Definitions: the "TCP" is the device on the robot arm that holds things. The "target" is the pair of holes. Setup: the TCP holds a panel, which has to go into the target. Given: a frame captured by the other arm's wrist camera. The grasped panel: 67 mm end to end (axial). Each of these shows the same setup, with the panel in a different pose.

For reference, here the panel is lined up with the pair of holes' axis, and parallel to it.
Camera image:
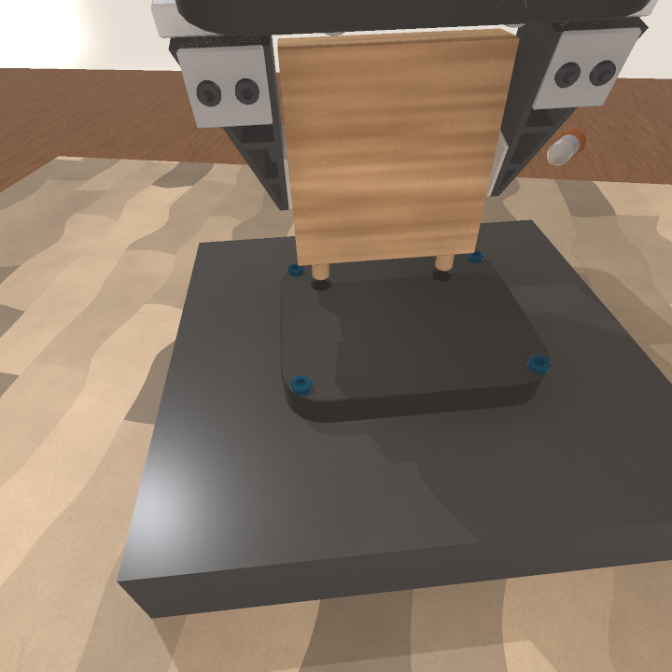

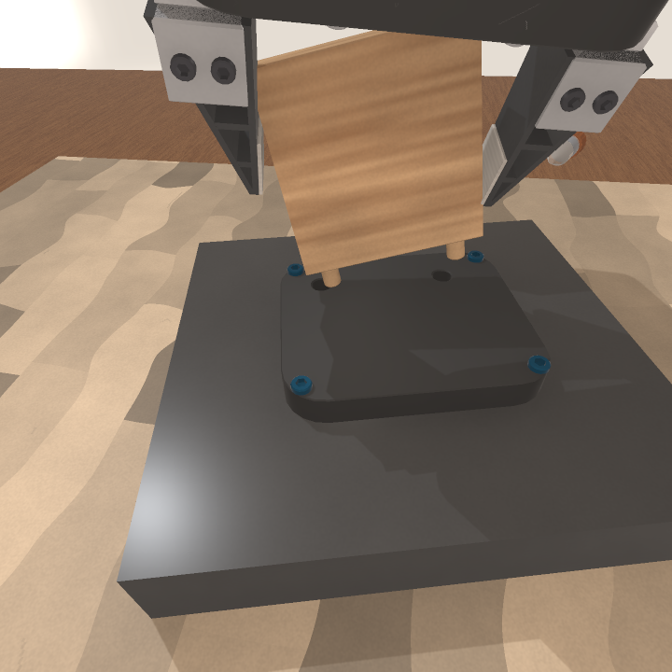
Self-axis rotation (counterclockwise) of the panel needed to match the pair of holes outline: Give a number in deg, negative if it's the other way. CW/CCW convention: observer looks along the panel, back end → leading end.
1

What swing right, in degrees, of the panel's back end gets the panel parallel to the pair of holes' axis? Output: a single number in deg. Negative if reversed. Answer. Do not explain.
11

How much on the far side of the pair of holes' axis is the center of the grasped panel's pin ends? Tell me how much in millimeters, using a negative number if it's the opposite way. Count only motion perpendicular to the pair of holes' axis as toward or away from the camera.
0

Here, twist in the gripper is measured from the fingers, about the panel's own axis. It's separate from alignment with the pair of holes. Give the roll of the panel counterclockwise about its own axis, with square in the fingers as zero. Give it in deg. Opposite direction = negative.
-1

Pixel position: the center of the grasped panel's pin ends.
(393, 270)

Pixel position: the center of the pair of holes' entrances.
(382, 279)

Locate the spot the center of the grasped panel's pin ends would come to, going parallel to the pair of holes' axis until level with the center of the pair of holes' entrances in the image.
(393, 280)

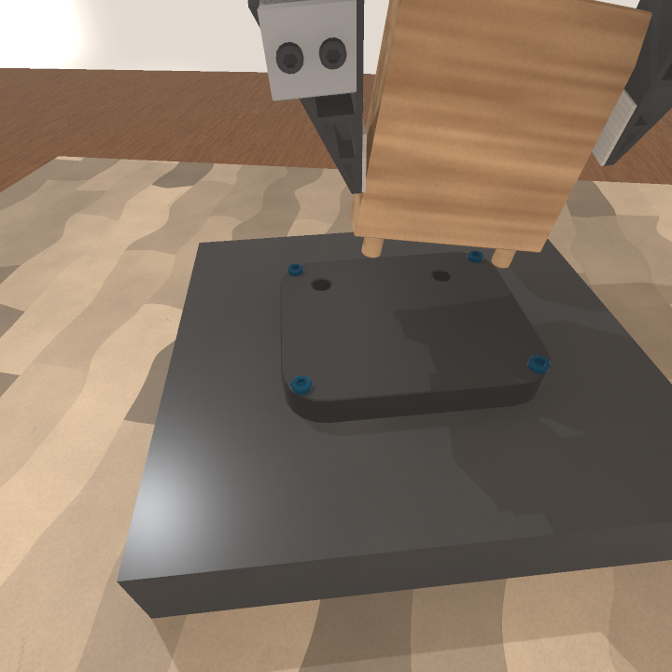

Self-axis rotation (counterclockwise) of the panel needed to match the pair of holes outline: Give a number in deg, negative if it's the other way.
0

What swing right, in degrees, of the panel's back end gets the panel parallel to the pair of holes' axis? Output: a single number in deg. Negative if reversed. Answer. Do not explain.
-10

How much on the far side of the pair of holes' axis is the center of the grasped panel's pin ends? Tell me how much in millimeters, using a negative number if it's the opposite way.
-6

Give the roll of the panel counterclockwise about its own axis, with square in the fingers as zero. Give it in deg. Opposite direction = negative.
0

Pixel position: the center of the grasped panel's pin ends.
(436, 259)

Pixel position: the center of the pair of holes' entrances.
(382, 279)

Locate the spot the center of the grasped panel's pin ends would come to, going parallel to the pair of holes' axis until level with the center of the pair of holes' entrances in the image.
(431, 295)

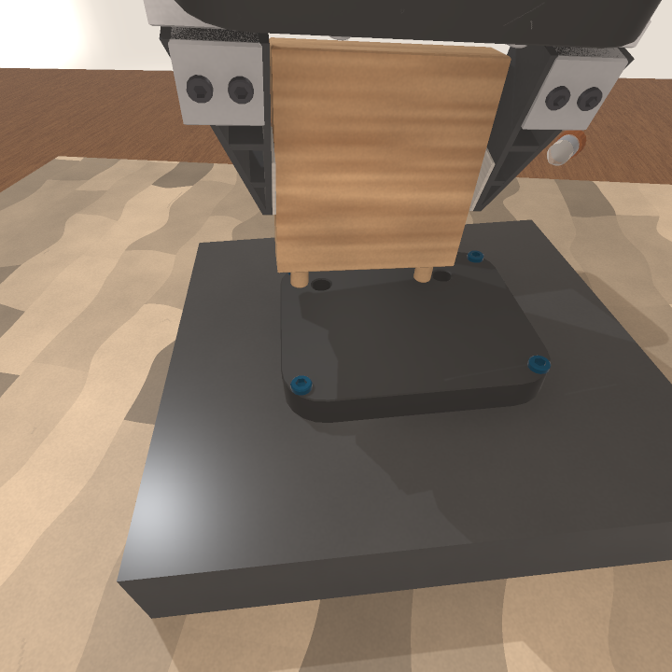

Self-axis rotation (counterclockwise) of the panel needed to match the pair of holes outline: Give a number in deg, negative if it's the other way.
-4

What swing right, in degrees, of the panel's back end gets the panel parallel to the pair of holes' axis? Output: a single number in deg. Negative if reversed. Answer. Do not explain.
-5

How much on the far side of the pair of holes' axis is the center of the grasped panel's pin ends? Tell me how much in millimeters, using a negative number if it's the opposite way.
-4

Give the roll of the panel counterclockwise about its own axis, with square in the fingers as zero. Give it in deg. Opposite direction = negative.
0

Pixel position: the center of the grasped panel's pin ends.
(361, 281)

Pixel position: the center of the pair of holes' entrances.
(382, 279)

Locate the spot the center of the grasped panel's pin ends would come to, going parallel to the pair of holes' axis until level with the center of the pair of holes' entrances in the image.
(361, 286)

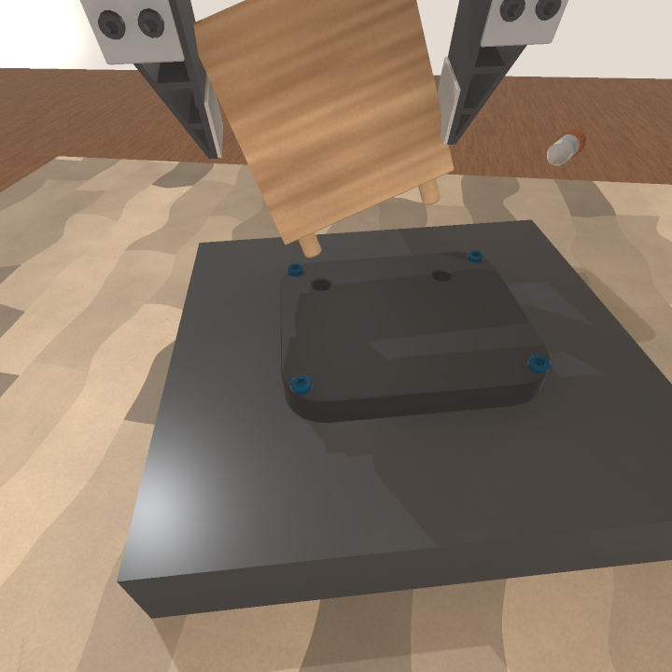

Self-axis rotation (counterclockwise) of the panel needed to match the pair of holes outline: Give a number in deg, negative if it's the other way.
-9

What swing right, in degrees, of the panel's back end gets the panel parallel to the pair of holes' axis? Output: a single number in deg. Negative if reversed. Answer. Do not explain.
20

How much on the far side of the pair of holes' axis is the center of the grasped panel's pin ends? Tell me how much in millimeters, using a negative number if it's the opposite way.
4

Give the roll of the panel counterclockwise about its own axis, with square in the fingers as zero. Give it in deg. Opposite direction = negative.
8

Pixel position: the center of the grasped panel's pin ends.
(373, 228)

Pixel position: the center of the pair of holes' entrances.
(382, 279)

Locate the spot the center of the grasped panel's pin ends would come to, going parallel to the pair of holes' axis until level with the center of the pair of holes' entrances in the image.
(371, 272)

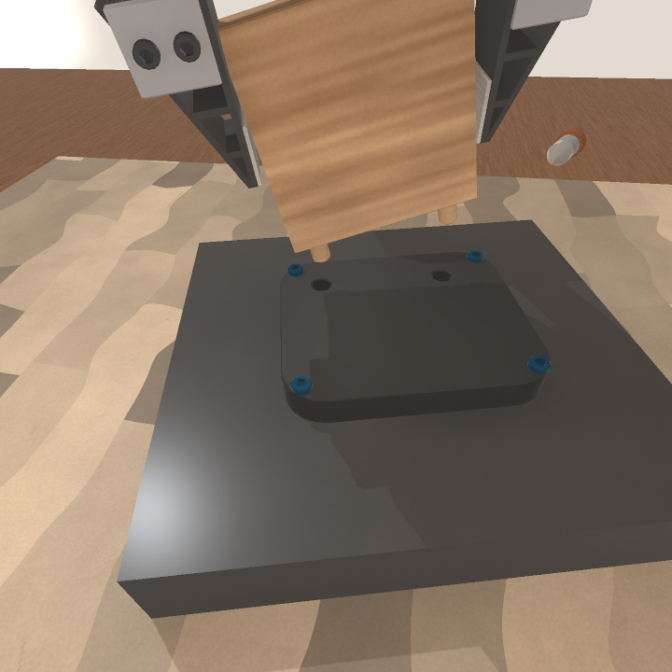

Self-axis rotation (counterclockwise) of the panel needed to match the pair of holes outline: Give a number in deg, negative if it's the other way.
-4

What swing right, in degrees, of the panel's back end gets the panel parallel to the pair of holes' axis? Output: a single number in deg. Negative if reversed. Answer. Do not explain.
11

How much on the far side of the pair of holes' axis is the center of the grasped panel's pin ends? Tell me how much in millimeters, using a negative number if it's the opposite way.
0

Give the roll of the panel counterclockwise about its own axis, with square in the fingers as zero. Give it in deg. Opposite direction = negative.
0

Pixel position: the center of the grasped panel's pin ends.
(384, 239)

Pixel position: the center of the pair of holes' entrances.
(382, 279)

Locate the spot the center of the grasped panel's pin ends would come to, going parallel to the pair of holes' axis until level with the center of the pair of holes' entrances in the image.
(382, 279)

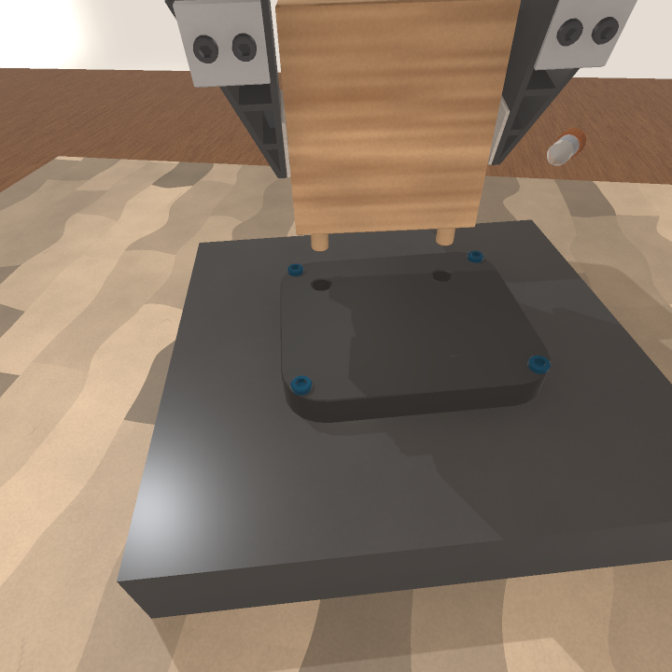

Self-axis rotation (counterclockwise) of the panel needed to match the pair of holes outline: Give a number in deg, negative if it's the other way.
3

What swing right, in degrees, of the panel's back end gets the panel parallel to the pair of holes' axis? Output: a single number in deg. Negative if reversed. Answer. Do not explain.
0

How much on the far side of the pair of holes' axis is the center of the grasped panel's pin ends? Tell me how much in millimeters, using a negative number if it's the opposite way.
5

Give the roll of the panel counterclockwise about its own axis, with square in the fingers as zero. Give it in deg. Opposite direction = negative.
-3

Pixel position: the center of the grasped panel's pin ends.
(382, 245)

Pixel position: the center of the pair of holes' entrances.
(382, 279)

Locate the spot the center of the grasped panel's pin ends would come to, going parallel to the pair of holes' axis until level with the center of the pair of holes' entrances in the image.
(381, 271)
